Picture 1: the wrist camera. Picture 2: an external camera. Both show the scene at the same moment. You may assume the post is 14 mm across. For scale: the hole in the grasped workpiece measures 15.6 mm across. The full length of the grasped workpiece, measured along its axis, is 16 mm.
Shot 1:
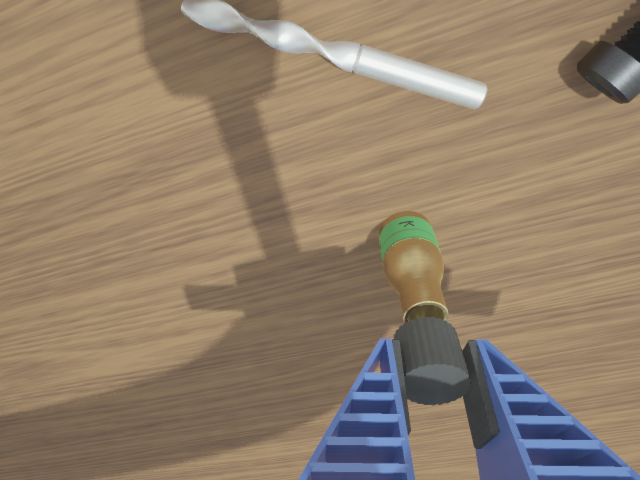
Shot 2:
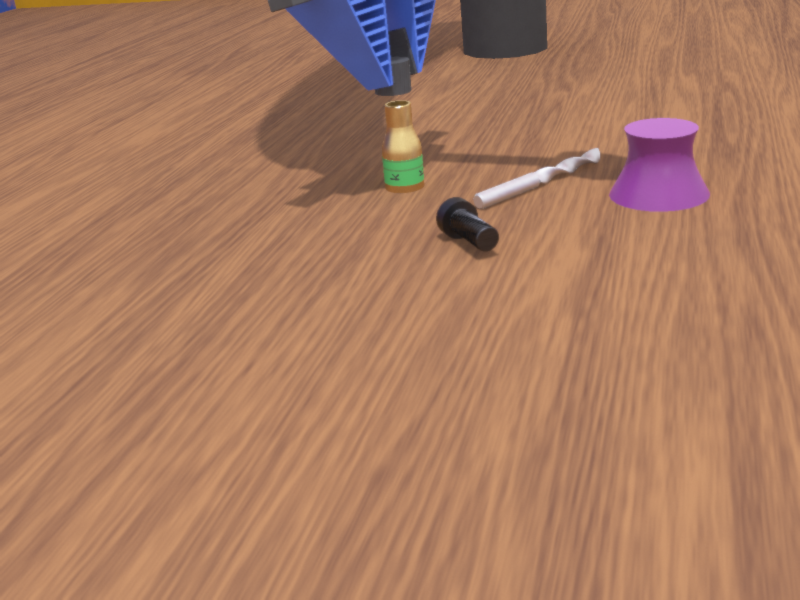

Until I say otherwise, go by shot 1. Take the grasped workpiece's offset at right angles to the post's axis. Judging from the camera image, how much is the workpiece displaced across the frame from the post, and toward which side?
2 mm toward the left
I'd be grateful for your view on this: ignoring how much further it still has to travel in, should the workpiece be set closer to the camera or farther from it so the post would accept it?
closer
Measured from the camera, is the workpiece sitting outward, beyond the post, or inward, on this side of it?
Outward
